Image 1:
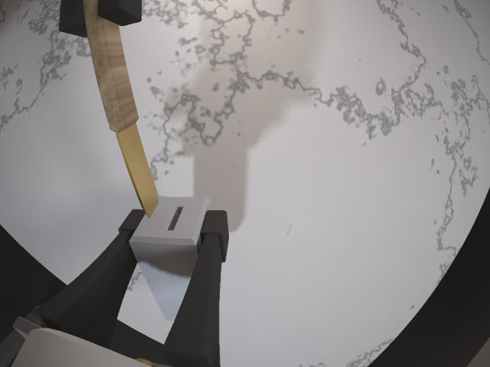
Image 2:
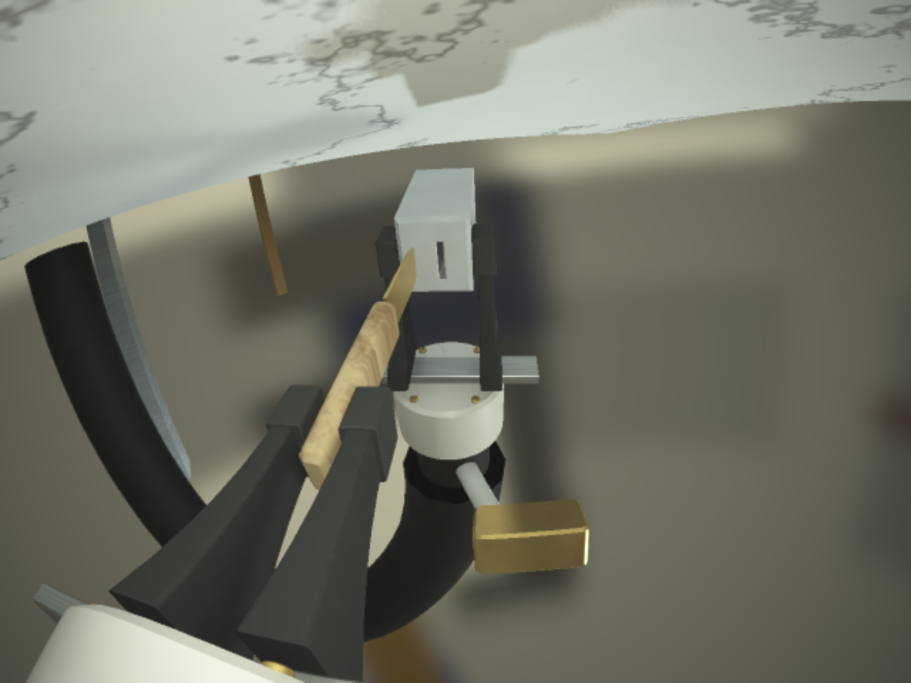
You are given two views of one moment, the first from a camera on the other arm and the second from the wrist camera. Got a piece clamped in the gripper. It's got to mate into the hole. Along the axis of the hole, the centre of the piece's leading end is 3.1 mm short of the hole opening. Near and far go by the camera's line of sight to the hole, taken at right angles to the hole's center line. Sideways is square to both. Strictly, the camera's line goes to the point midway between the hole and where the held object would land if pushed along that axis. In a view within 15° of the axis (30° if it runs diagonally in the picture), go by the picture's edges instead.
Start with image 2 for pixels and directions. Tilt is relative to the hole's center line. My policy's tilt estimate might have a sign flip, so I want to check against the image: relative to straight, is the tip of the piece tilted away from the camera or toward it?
The tip is tilted toward the camera.

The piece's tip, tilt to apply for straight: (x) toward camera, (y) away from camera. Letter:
y

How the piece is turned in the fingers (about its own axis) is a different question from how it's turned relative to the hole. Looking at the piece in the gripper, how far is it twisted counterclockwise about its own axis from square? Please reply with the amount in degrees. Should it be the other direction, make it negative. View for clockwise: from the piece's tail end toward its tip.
0

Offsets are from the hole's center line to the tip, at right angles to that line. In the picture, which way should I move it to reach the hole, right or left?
right

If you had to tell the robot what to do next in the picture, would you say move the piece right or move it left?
I'd say move it right.

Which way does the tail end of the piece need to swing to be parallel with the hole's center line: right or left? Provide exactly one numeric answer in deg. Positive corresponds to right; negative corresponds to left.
+6

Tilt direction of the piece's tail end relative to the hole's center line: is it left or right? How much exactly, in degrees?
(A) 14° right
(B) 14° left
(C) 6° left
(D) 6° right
C
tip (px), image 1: [154, 210]
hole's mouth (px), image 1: [175, 217]
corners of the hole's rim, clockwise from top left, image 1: [177, 206], [183, 206], [173, 229], [166, 229]
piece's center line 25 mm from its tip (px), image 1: [138, 166]
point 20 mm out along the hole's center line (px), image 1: [167, 183]
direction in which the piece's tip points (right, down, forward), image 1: [0.14, 0.86, 0.49]
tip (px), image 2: [414, 261]
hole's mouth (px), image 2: [441, 261]
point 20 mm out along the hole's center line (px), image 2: [437, 283]
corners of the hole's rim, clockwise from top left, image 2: [436, 242], [443, 242], [445, 279], [439, 279]
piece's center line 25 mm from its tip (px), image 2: [400, 290]
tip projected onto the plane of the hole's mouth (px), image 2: [415, 258]
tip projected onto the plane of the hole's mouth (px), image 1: [155, 214]

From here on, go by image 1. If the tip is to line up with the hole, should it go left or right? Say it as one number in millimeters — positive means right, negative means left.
+10

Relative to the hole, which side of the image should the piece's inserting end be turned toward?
Left
